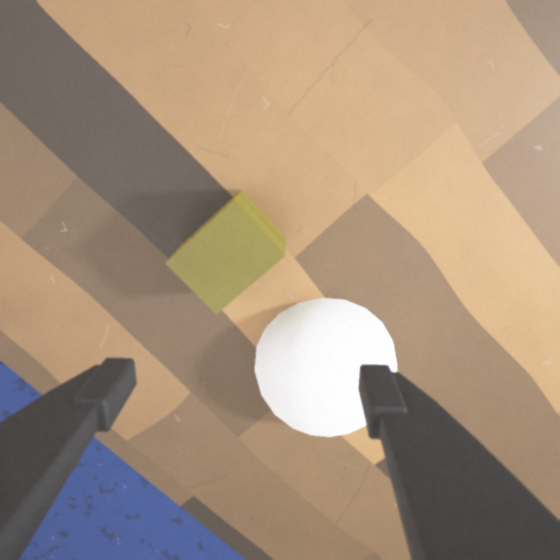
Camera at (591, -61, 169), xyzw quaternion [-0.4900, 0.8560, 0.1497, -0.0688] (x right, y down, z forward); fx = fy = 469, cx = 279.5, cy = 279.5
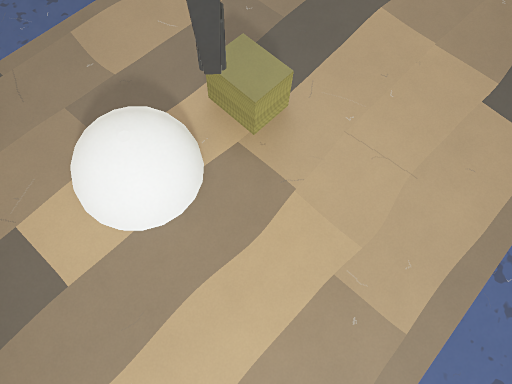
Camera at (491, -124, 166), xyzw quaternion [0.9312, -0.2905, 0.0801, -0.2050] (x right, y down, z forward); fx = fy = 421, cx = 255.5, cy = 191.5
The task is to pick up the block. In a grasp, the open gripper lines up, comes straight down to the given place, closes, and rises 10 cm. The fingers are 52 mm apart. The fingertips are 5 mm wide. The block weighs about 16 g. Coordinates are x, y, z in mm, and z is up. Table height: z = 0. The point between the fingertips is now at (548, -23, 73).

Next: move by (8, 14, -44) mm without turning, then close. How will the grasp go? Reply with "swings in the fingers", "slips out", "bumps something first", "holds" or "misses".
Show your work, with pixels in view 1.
Open fingertips: (131, 303) and (291, 306)
Their height above the table: 29 mm
Way in: clear.
Between the pads: nothing. They close 4 mm short of it.
Answer: misses

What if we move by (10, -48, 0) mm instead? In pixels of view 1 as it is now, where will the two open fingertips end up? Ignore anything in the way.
(289, 234) and (539, 239)

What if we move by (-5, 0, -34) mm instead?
(180, 326) and (350, 329)
